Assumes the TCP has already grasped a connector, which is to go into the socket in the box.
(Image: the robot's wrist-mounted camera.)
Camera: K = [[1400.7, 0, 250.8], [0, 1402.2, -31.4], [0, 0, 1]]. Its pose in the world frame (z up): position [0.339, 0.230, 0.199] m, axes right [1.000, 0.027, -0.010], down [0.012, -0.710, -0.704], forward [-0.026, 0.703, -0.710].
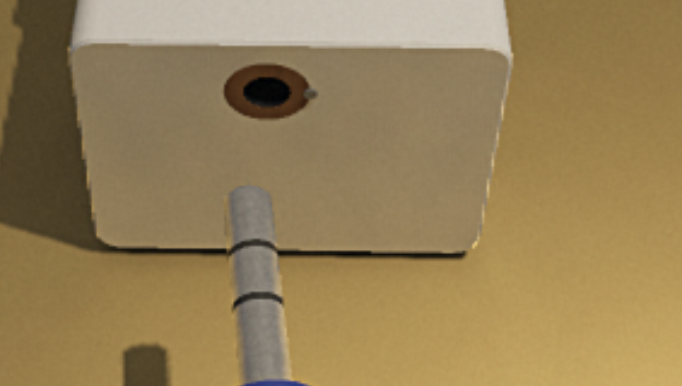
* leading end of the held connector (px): (246, 195)
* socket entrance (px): (267, 92)
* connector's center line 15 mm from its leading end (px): (256, 294)
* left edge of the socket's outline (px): (242, 91)
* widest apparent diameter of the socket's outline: 48 px
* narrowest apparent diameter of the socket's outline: 31 px
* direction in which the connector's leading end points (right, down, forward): [-0.09, -0.71, 0.70]
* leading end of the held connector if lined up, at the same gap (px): (264, 214)
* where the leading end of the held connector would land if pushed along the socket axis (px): (250, 71)

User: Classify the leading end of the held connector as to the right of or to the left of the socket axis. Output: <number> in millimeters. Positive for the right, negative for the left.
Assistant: -2

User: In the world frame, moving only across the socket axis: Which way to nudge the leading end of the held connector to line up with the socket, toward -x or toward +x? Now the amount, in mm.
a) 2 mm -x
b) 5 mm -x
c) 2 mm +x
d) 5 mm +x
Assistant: c

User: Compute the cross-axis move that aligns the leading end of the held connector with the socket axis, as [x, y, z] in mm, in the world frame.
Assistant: [2.3, 0.0, -4.4]

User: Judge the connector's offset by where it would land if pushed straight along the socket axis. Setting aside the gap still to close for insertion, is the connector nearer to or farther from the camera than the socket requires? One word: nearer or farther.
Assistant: nearer

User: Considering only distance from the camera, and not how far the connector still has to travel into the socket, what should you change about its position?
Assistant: Move it farther from the camera

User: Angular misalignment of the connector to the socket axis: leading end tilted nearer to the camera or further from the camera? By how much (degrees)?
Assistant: 0 deg

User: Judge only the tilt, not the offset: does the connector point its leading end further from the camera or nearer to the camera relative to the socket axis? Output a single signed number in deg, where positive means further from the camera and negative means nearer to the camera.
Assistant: 0

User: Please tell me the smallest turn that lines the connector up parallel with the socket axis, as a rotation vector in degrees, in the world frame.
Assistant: [0, 0, -6]

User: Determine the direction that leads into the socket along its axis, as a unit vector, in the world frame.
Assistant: [0.00, 1.00, 0.00]
